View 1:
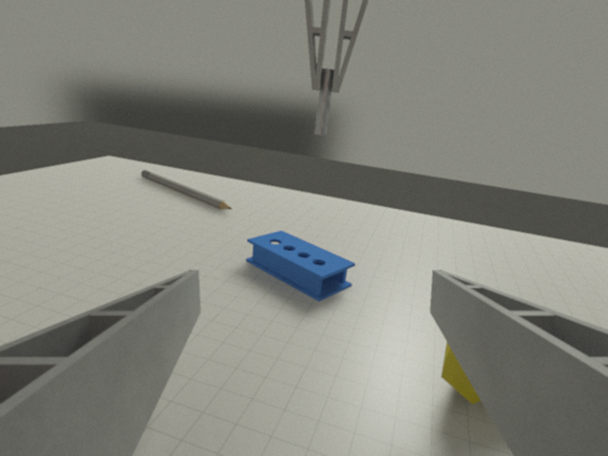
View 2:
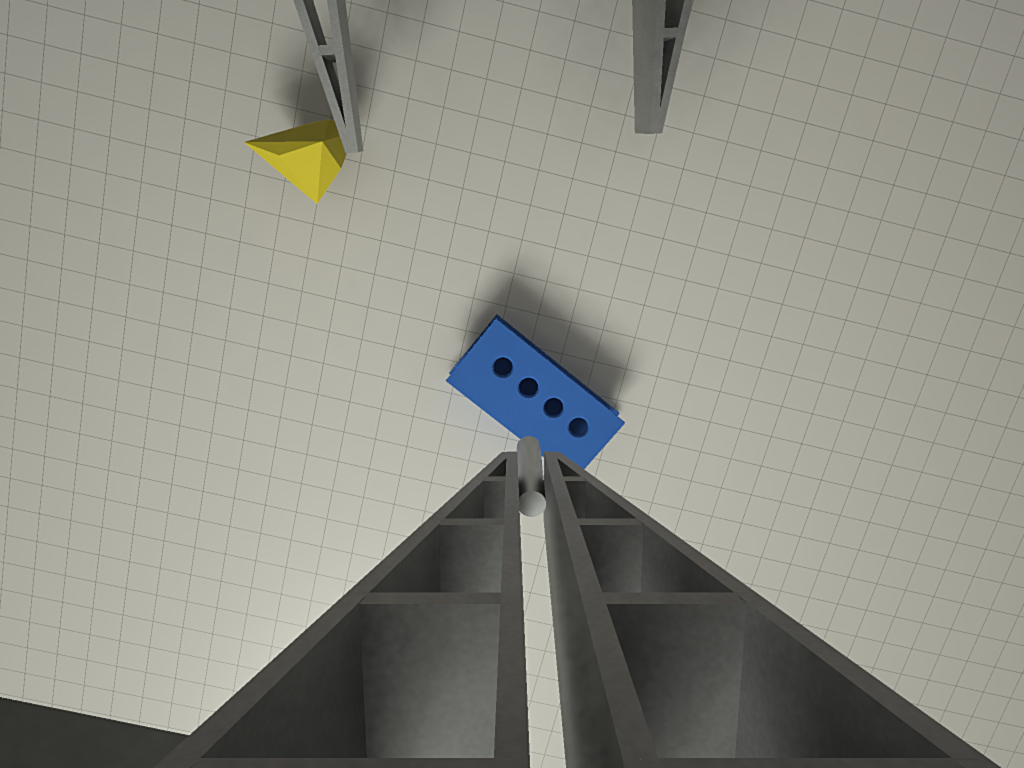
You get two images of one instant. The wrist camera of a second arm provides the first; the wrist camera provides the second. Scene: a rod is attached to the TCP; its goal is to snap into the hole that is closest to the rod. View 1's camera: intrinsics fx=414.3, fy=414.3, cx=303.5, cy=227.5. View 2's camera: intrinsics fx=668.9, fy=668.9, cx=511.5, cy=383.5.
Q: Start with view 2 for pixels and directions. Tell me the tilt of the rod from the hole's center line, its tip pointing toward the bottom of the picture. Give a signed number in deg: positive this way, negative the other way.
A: -4
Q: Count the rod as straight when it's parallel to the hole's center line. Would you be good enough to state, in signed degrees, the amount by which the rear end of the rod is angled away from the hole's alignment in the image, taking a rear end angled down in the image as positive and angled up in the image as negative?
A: +4°
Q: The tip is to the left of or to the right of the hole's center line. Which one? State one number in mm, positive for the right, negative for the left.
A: -1.7
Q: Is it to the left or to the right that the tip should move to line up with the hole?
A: right
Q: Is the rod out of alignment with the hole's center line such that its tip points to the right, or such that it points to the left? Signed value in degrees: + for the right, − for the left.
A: 0
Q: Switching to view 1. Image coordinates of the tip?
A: (320, 134)
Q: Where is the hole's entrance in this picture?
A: (303, 254)
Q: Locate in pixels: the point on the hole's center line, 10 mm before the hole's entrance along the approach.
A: (305, 239)
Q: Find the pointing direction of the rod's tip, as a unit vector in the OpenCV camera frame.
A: [-0.11, 0.96, 0.27]
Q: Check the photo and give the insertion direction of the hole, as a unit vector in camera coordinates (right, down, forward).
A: [-0.11, 0.94, 0.33]
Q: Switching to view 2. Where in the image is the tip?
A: (528, 447)
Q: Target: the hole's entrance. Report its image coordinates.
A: (528, 387)
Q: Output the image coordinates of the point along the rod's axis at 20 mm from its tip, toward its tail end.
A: (530, 479)
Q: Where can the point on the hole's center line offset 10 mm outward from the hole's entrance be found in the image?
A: (529, 393)
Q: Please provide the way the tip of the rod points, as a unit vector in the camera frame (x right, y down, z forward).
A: [0.00, -0.29, 0.96]
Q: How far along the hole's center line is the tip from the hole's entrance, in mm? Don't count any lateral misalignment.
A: 70.6 mm
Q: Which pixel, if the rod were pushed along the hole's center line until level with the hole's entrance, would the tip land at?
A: (523, 387)
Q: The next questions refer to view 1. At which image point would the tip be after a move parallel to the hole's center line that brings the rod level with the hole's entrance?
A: (306, 255)
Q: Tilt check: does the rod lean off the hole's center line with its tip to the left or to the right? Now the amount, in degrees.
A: 0 deg
